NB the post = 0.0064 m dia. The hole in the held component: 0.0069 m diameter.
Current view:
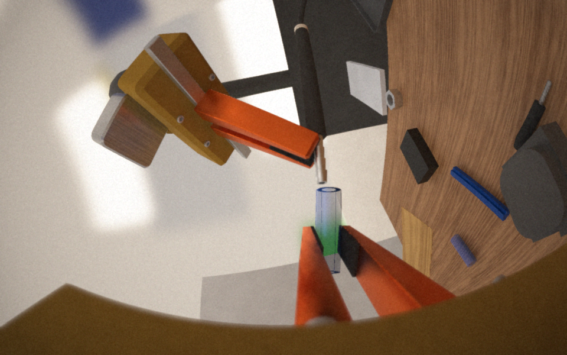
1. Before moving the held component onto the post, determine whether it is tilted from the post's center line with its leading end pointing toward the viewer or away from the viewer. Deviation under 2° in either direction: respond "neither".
Toward

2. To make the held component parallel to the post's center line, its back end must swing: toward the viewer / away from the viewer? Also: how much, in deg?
Toward, 4°

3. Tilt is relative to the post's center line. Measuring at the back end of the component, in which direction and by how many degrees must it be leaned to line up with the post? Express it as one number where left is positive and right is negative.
-6°

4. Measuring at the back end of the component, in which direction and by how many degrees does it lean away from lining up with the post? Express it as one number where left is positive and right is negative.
+6°

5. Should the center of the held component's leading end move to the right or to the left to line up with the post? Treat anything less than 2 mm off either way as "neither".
Left

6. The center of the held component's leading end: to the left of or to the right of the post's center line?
Right

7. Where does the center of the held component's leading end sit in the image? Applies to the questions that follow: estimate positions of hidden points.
(328,189)

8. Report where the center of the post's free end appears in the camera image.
(322,183)

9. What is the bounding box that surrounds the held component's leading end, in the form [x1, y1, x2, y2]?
[316, 186, 341, 192]

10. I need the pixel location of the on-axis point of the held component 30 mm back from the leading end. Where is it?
(327,253)

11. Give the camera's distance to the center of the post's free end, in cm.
11.3 cm

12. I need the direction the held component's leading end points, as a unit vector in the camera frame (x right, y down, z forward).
[0.05, -0.96, 0.28]

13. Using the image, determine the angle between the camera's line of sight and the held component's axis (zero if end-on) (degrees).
77°

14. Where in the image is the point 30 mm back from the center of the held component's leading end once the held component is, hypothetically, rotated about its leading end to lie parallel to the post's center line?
(334,252)

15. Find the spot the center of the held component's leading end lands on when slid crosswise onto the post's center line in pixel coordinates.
(322,191)

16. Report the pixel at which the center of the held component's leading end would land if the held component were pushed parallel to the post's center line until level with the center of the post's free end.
(327,181)

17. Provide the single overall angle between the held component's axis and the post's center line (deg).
7°
